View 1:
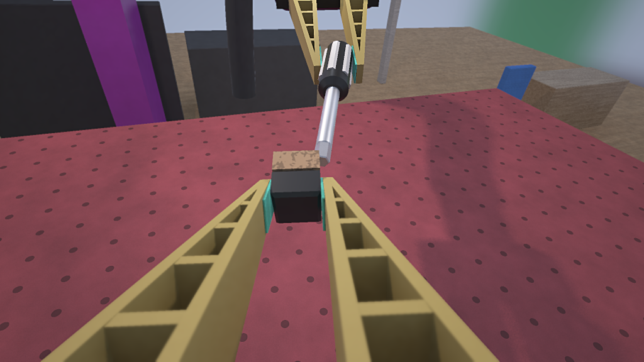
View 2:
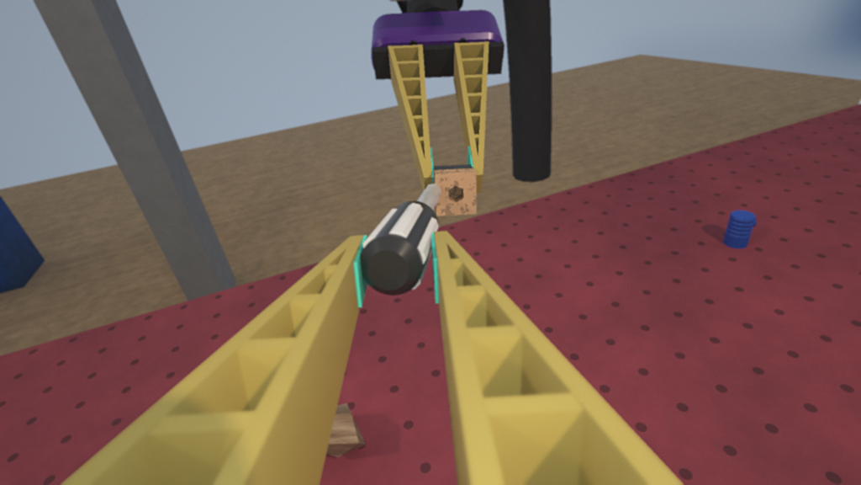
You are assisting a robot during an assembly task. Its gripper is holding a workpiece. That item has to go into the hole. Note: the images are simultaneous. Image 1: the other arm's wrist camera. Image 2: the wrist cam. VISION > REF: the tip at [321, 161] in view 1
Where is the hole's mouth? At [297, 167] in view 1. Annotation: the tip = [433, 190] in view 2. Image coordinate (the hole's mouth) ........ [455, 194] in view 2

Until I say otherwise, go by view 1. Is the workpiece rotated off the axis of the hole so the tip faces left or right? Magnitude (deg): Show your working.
Tip at [321, 161]
50 mm back along its center line: [332, 96]
If it were straight, that would be at [317, 96]
The difference has a component of 14.5 px right
At about 1.82 px/mm, that's 14.5 / 1.82 = 8.0 mm
Its tail end leans asin(8.0 / 50) = 9° that way, so its tip points left
=> left, 9°
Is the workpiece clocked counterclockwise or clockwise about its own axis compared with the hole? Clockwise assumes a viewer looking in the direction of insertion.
clockwise
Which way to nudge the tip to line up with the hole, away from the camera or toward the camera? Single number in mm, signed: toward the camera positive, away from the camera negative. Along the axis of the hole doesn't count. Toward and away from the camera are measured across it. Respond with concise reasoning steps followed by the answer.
View 1: tip at [321, 161], hole at [297, 167]
View 2: tip at [433, 190], hole at [455, 194]
Let g be the gap along the axis, d the offset away from view 1's camera, and s the offset to the right in view 1
s ≈ 10.6 mm
In view 1 it looks 2.6 mm out along the axis: 0.73 g - 0.68 d + 0.03 s = 2.6
In view 2 it looks -5.5 mm out along the axis: 0.24 g + 0.92 d - 0.31 s = -5.5
Solving: g = 0.7 mm, d = -2.6 mm
=> -2.6
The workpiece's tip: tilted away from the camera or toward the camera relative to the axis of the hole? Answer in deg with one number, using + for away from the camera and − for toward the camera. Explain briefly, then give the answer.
Tip at [321, 161]
50 mm back along its center line: [332, 96]
If it were straight, that would be at [317, 96]
The difference has a component of 0.7 px toward the camera
At about 1.54 px/mm, that's 0.7 / 1.54 = 0.5 mm
Its tail end leans asin(0.5 / 50) = 1° that way, so its tip points away from the camera
=> +1
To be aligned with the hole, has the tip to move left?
yes
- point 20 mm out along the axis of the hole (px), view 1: [298, 137]
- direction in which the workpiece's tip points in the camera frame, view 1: [-0.12, 0.76, -0.64]
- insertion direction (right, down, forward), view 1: [0.04, 0.76, -0.65]
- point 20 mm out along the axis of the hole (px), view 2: [459, 204]
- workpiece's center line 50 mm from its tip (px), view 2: [417, 219]
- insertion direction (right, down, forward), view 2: [-0.03, -0.33, 0.94]
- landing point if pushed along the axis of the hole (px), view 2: [433, 190]
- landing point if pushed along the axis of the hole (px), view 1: [321, 162]
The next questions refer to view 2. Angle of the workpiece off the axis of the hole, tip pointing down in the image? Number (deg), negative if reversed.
0
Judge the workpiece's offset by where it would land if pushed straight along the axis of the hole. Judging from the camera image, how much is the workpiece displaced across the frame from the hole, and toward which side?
10.8 mm toward the left
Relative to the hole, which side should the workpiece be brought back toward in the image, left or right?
Right
